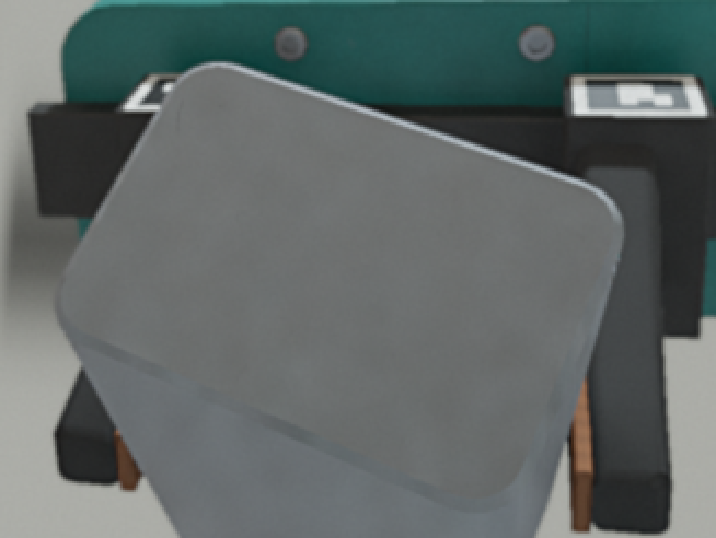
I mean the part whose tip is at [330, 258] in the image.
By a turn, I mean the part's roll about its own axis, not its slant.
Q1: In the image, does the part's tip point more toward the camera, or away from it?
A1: Toward

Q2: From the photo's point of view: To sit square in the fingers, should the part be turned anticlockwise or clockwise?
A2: Anticlockwise

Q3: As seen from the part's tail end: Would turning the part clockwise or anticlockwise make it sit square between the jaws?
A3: Clockwise
